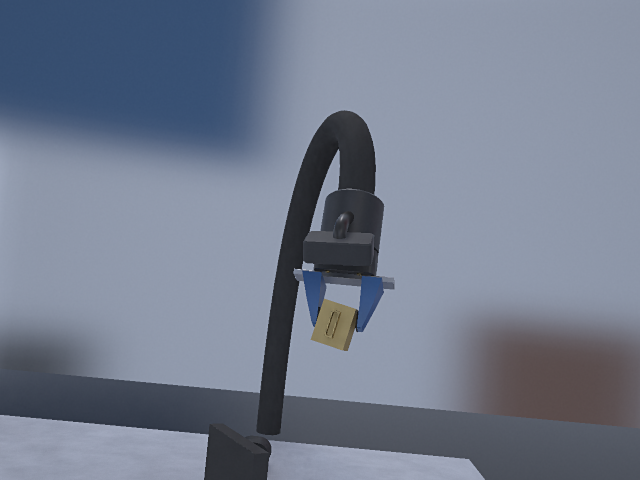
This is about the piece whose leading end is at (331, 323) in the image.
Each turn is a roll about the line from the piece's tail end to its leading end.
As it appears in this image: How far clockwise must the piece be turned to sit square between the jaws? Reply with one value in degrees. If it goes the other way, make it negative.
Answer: -12
